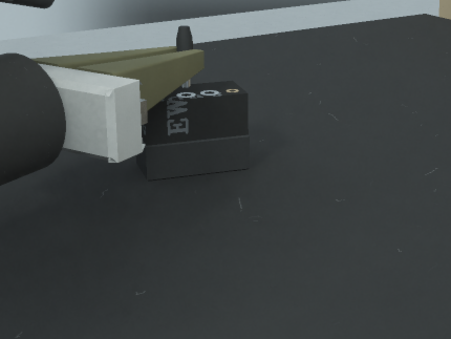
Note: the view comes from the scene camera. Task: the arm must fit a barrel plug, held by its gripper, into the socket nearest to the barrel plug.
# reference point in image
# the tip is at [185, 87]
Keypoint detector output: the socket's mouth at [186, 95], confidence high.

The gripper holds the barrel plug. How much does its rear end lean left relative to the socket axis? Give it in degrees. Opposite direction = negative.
0

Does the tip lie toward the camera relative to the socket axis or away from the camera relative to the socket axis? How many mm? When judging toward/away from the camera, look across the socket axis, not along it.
Can't tell exactly from this view: somewhere between 6.0 mm toward and 4.0 mm away. I'd look again from closer, or from another side.

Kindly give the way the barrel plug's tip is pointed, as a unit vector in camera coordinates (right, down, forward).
[0.00, 0.96, 0.29]

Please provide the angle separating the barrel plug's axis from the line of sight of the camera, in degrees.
75°

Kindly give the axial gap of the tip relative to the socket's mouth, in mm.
4.9 mm

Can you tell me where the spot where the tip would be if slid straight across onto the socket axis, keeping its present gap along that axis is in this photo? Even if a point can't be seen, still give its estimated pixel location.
[186, 87]

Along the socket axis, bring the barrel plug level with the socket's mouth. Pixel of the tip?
[186, 95]

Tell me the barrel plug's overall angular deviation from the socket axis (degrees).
0°
